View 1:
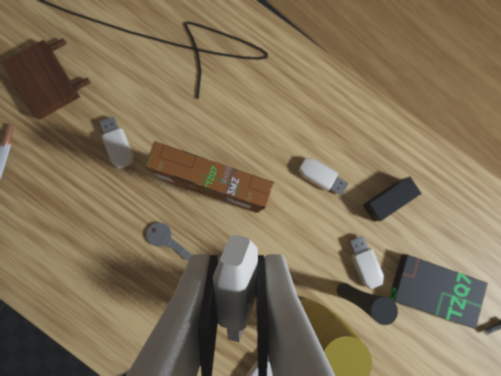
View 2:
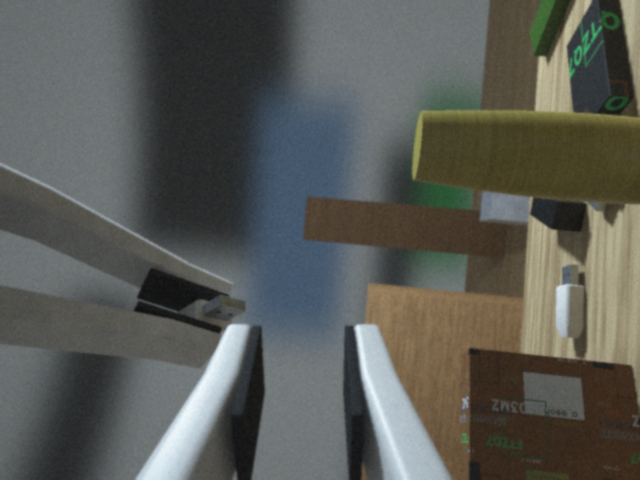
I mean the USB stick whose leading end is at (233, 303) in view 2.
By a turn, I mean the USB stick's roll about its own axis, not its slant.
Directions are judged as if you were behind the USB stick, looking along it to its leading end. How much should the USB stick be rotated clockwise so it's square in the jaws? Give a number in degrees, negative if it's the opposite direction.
-16
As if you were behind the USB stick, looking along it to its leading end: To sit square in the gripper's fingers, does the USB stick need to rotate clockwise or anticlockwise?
Anticlockwise
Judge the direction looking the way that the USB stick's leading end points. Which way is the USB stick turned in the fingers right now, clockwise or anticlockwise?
Clockwise
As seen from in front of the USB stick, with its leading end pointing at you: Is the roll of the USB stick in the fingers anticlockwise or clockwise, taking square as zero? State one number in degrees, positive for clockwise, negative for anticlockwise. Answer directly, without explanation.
-16
